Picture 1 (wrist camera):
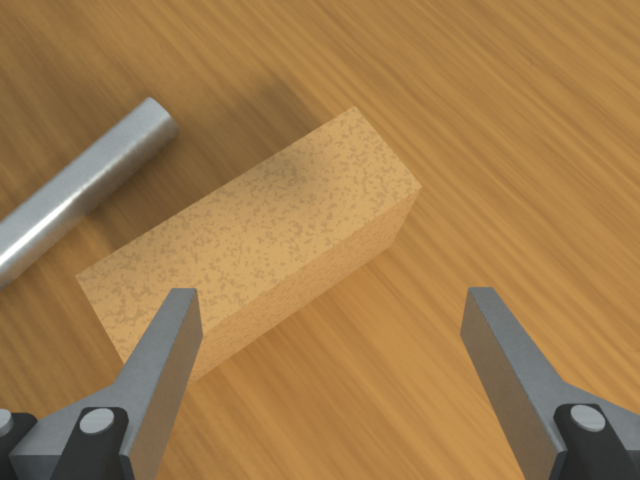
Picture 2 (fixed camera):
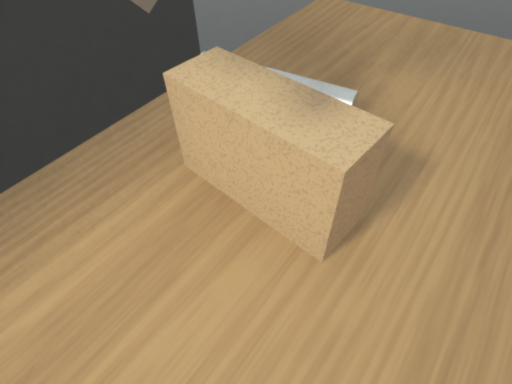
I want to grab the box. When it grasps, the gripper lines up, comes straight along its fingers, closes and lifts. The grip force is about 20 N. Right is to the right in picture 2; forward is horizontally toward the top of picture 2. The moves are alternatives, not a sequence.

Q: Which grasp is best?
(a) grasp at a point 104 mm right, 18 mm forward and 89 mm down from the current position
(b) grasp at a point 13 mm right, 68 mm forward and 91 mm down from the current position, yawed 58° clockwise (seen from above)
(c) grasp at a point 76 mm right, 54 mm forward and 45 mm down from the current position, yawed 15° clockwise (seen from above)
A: (b)
